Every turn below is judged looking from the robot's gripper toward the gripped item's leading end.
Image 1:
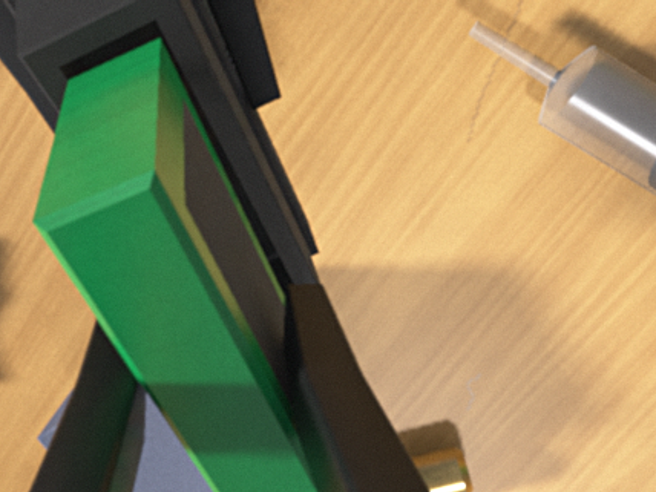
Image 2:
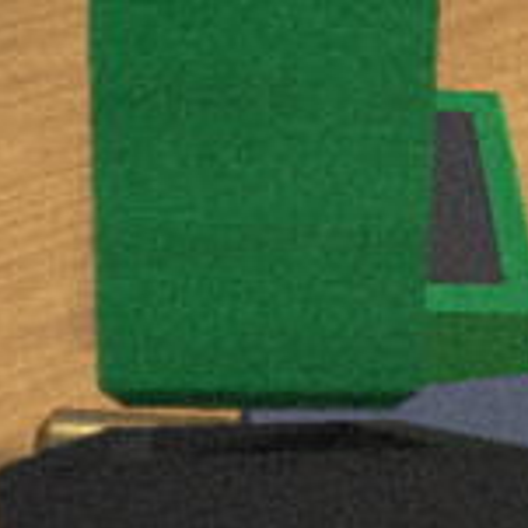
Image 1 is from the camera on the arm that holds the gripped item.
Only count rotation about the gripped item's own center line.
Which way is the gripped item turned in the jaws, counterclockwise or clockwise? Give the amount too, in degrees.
counterclockwise, 23°
